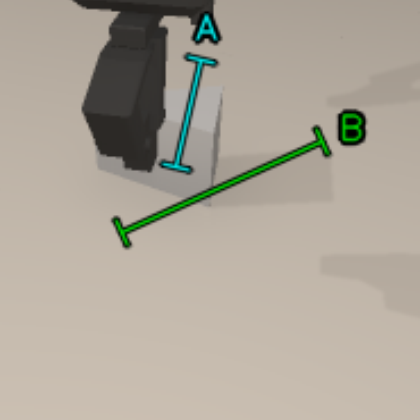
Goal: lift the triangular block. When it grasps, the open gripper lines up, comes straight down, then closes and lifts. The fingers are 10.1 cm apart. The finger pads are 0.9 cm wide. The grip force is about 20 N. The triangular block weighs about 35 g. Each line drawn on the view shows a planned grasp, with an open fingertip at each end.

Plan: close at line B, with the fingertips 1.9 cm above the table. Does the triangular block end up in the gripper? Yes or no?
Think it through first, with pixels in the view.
Open fingertips: [121, 232] and [322, 141]
Way in: clear.
Between the pads: nothing. They close 0.5 cm to the side of it.
Answer: No
